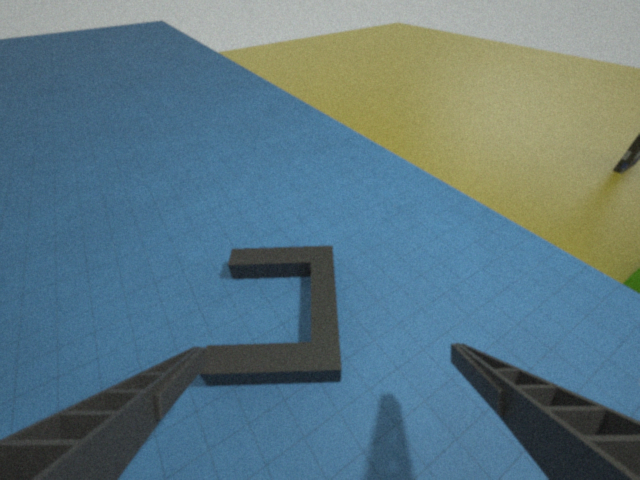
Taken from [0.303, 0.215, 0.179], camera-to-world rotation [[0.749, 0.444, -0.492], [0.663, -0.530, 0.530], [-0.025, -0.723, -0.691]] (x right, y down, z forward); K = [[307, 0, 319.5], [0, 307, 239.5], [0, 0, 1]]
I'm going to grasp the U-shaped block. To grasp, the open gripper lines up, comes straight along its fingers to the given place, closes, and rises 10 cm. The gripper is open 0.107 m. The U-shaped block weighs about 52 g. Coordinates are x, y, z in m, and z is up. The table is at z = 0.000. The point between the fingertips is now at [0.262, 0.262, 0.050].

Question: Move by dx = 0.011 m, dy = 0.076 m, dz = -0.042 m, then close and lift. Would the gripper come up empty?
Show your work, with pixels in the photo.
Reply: Open fingertips: [334, 311] and [501, 308]
Their height above the table: 0.008 m
Way in: a finger hits the U-shaped block at [331, 327].
Answer: Yes

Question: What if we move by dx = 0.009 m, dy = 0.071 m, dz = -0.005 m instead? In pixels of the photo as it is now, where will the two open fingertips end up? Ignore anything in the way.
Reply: [326, 277] and [519, 274]

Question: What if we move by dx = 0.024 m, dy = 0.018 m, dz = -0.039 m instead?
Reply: [282, 392] and [489, 390]

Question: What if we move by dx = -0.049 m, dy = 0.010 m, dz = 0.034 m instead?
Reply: [144, 237] and [376, 233]

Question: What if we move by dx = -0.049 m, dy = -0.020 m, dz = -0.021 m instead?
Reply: [132, 343] and [333, 340]

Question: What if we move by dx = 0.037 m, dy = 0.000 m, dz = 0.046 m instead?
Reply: [236, 364] and [627, 360]

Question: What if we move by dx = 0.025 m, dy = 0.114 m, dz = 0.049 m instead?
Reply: [408, 170] and [631, 165]

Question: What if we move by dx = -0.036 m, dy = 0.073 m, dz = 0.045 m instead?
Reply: [262, 171] and [469, 166]
